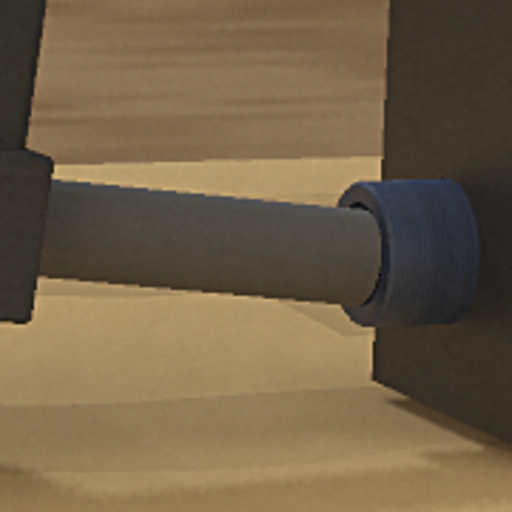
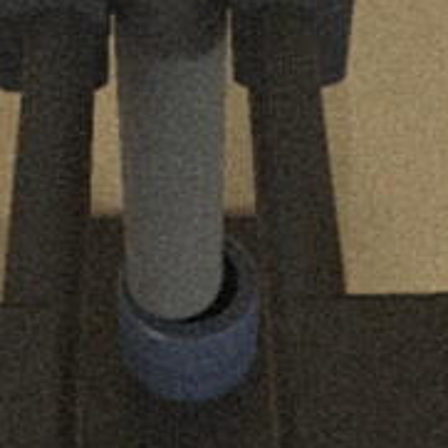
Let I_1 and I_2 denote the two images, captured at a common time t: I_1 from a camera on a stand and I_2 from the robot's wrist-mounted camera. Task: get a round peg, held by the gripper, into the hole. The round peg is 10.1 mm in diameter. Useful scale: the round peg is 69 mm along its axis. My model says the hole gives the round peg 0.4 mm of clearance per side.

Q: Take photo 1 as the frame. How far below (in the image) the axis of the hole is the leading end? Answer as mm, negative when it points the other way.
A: 0

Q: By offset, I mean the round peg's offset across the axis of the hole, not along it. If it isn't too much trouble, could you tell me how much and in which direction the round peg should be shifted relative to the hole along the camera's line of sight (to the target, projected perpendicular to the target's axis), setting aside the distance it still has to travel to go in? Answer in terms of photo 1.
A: 1 mm away from the camera

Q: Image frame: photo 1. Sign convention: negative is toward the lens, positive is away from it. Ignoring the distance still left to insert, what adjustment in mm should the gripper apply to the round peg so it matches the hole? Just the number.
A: 1

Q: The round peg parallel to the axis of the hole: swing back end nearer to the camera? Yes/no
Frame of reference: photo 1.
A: No

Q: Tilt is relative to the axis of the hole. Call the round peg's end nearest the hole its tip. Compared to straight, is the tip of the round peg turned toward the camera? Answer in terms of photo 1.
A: No

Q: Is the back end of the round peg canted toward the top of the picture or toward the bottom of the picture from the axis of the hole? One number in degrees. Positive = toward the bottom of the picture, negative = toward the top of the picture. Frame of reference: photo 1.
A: -7

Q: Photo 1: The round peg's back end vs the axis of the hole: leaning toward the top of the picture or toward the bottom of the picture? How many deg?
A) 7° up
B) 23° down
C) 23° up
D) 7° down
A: A
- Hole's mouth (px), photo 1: (358, 254)
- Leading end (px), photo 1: (358, 257)
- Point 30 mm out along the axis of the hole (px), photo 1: (92, 262)
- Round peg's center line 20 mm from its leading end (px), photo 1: (184, 241)
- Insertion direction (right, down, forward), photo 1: [0.96, -0.02, 0.28]
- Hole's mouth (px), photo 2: (188, 280)
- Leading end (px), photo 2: (174, 274)
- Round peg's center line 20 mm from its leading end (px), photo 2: (172, 162)
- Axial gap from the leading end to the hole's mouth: 1 mm
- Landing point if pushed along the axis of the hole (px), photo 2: (174, 279)
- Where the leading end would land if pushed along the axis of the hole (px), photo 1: (365, 257)

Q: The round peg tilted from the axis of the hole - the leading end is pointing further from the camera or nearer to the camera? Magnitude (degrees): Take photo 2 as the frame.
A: 7° further

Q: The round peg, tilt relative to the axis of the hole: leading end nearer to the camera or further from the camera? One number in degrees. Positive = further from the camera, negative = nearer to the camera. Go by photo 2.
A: 7
